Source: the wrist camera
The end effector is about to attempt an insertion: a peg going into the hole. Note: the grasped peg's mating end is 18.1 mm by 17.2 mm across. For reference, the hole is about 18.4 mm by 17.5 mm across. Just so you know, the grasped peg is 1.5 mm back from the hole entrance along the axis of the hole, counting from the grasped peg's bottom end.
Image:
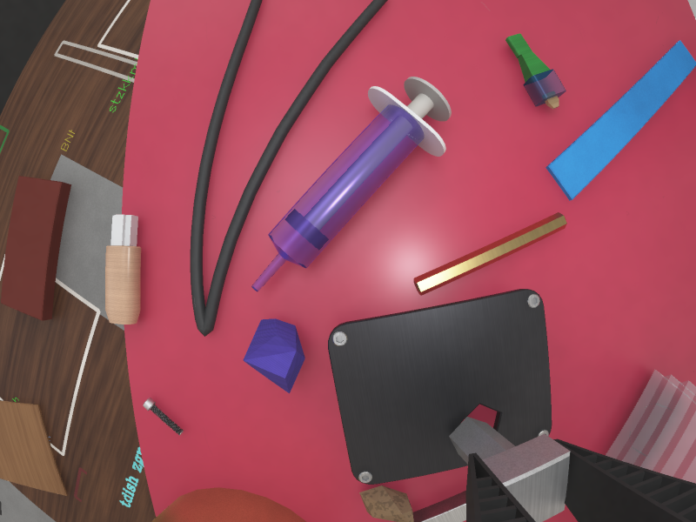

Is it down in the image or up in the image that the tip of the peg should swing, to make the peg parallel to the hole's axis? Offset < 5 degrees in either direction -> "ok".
ok
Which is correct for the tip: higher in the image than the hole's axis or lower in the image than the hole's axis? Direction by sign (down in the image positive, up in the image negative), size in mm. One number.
3.4
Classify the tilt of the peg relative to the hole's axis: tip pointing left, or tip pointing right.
left
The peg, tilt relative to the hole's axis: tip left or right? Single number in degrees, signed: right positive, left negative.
-11
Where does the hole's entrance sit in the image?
[481, 424]
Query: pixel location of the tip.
[467, 434]
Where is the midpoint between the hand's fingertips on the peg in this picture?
[513, 466]
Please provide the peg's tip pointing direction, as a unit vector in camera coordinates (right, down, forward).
[-0.18, -0.04, 0.98]
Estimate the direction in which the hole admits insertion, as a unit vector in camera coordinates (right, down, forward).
[0.01, 0.01, 1.00]
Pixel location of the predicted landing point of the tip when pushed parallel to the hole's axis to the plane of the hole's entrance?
[466, 432]
